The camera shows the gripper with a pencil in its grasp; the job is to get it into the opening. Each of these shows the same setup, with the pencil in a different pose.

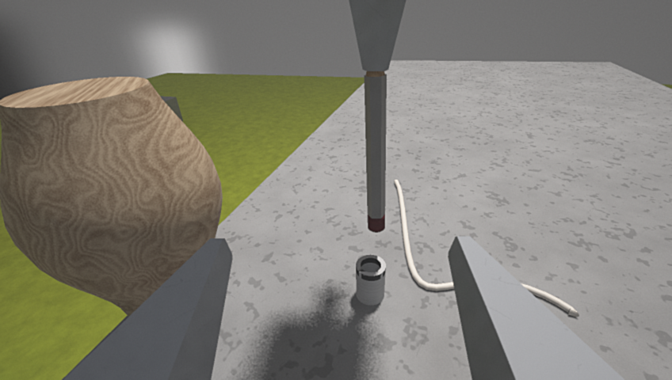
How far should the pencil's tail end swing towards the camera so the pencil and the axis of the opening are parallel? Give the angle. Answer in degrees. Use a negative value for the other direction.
0
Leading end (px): [376, 228]
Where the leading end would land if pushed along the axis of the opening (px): [375, 262]
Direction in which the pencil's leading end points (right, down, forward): [0.07, 0.86, 0.51]
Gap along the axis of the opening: 27.1 mm

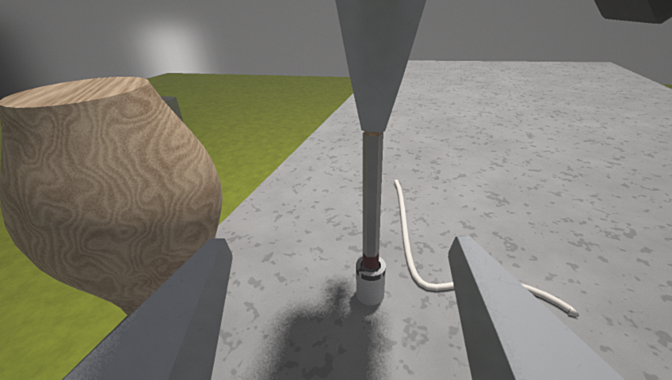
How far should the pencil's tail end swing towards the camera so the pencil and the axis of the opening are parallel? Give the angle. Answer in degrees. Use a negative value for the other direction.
0
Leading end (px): [370, 264]
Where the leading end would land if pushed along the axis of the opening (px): [370, 264]
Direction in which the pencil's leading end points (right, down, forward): [0.04, 0.86, 0.52]
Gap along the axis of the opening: 0.2 mm

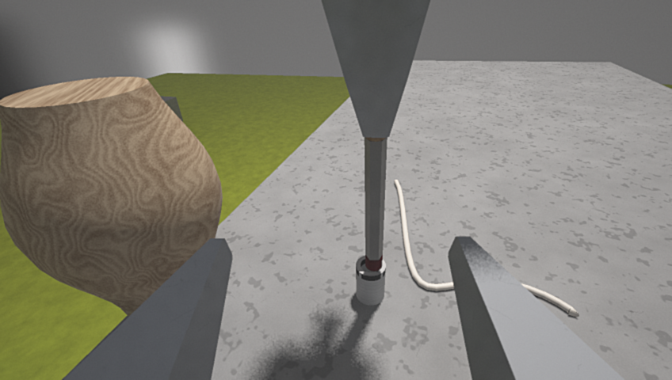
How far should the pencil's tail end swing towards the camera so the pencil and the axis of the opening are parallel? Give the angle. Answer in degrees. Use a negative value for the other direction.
-6
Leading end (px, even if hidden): [373, 265]
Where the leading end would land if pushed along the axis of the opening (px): [373, 270]
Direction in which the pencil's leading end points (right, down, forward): [0.06, 0.80, 0.60]
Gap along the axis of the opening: 4.2 mm

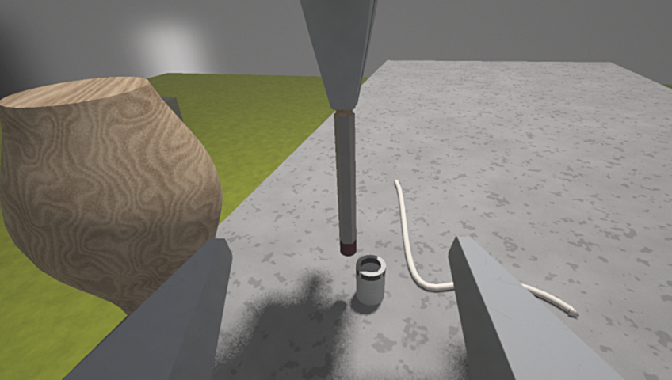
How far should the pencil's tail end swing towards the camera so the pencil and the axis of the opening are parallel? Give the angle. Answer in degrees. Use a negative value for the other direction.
0
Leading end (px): [348, 251]
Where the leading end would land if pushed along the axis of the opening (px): [348, 263]
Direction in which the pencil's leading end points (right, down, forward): [0.04, 0.86, 0.52]
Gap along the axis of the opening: 10.1 mm

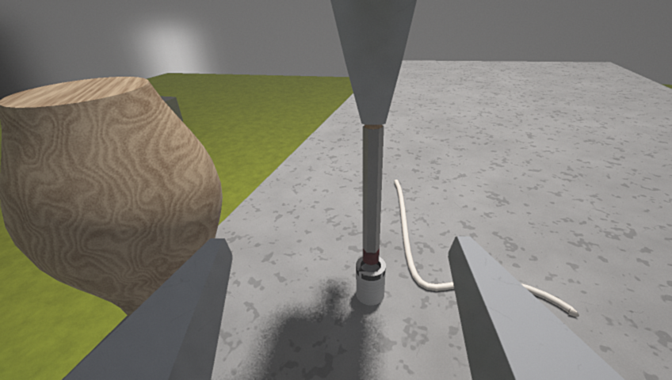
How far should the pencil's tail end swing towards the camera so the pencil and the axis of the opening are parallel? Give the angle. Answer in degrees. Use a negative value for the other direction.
0
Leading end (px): [370, 260]
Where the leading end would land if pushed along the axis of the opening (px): [370, 264]
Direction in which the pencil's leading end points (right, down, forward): [0.04, 0.86, 0.52]
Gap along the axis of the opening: 3.8 mm

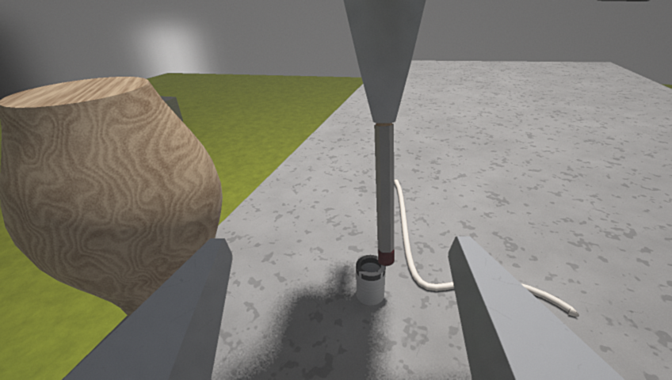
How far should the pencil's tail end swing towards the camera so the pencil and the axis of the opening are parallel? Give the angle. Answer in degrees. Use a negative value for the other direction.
7
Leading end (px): [386, 262]
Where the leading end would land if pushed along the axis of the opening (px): [386, 263]
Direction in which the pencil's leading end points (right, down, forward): [0.07, 0.92, 0.40]
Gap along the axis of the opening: 0.7 mm

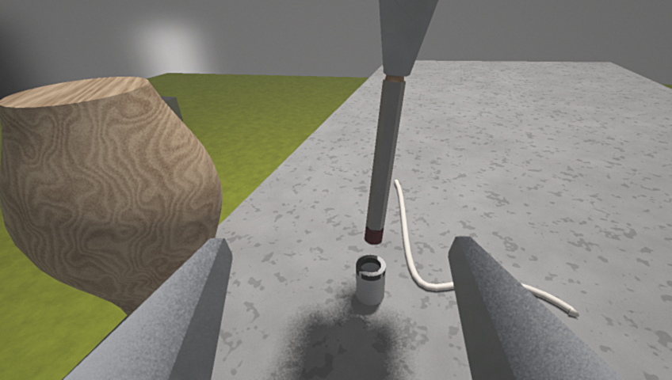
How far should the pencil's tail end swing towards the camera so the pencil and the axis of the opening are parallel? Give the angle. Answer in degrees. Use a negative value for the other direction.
4
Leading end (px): [372, 240]
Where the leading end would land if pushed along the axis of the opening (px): [372, 273]
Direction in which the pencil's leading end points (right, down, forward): [-0.06, 0.88, 0.46]
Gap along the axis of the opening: 25.8 mm

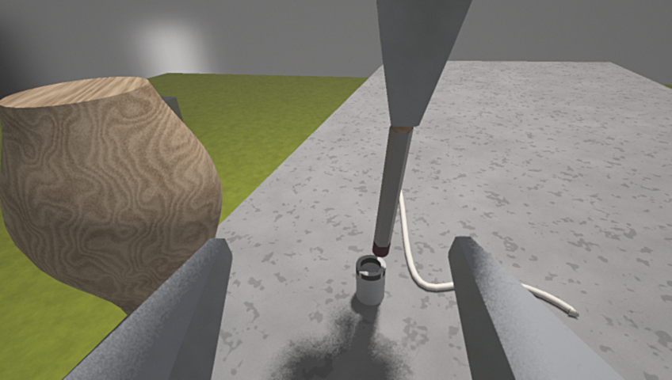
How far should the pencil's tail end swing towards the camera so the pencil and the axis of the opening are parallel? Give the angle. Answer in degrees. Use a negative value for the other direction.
-12
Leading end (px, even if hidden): [380, 251]
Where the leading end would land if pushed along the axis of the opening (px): [379, 265]
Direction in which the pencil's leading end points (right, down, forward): [-0.01, 0.73, 0.69]
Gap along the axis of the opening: 11.6 mm
